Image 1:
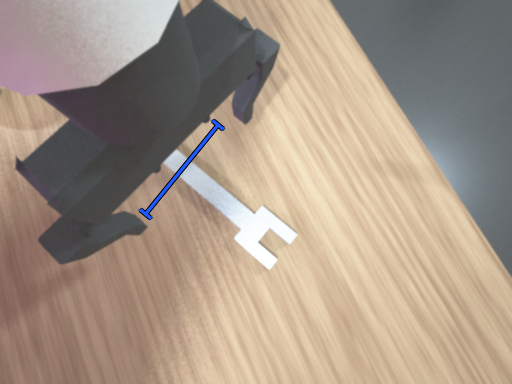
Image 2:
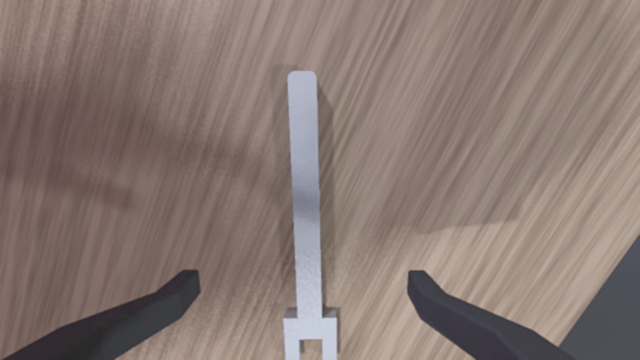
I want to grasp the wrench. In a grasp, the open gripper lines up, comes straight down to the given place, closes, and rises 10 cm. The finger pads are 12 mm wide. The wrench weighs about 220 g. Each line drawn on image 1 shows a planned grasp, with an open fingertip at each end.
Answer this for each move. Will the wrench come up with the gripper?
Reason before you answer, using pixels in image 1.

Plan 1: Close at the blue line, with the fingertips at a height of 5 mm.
Open fingertips: (145, 214) and (218, 124)
Way in: clear.
The fingers overlap it by 4 mm from their tips.
Width at the pads: 15 mm
Once gripped, the pads press on it head-on.
Weight: about 220 g
Center of mass: (204, 185), 23 mm horizontally from the middle of where it's gripped
The pads can hold that.
Answer: Yes
